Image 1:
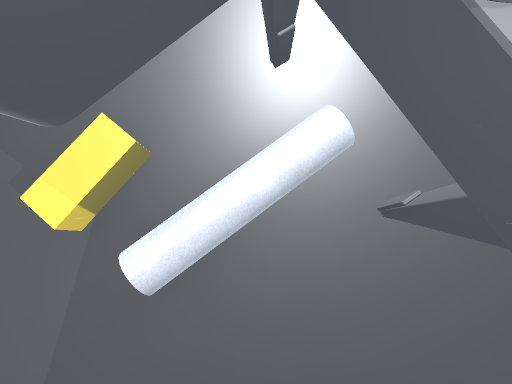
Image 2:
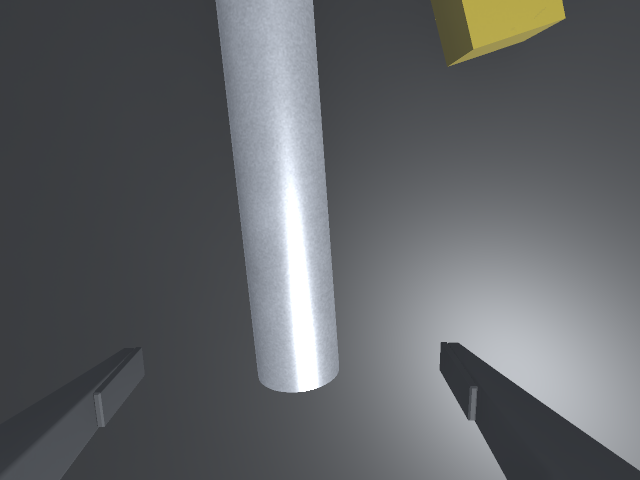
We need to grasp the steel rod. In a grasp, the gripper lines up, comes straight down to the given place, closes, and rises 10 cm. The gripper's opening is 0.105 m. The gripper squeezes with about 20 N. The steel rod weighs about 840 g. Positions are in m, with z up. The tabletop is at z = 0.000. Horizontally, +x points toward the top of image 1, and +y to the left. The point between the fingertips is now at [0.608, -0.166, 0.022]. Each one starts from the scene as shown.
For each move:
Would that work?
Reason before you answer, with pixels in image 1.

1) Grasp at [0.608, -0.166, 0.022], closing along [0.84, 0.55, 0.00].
Open fingertips: [282, 64] and [384, 203]
Their height above the table: 0.022 m
Way in: clear.
The fingers overlap it by 0.008 m from their tips.
They meet a corner or a slope.
That's too steep for friction to hold.
Answer: No

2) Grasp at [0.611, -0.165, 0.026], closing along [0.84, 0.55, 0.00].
Open fingertips: [282, 57] and [386, 198]
Their height above the table: 0.026 m
Way in: clear.
The fingers overlap it by 0.004 m from their tips.
They meet a corner or a slope.
That's too steep for friction to hold.
Answer: No

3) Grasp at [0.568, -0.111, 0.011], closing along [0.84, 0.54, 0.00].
Open fingertips: [197, 131] and [288, 273]
Their height above the table: 0.011 m
Way in: clear.
The fingers overlap it by 0.019 m from their tips.
Width at the pads: 0.030 m
Once gripped, the pads press on it head-on.
Weight: about 840 g
Center of mass: [241, 196], 0.001 m horizontally from the middle of where it's gripped
The pads can hold that.
Answer: Yes

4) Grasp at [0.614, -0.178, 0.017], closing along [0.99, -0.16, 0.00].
Open fingertips: [340, 208] and [357, 50]
Their height above the table: 0.017 m
Way in: clear.
The fingers overlap it by 0.013 m from their tips.
They only catch its edge, so the first finger pushes it aside.
Answer: No

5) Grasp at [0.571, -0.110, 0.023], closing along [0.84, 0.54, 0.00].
Open fingertips: [192, 120] and [289, 270]
Their height above the table: 0.023 m
Way in: clear.
The fingers overlap it by 0.008 m from their tips.
They meet a corner or a slope.
That's too steep for friction to hold.
Answer: No

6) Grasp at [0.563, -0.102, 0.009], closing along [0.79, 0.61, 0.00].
Open fingertips: [178, 143] and [279, 276]
Their height above the table: 0.009 m
Way in: clear.
The fingers overlap it by 0.021 m from their tips.
Width at the pads: 0.030 m
Once gripped, the pads press on it head-on.
Weight: about 840 g
Center of mass: [241, 196], 0.011 m horizontally from the middle of where it's gripped
The pads can hold that.
Answer: Yes

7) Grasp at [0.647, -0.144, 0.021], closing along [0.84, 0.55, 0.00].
Open fingertips: [247, 10] and [342, 139]
Their height above the table: 0.021 m
Way in: a finger hits the steel rod at [338, 142].
Answer: No
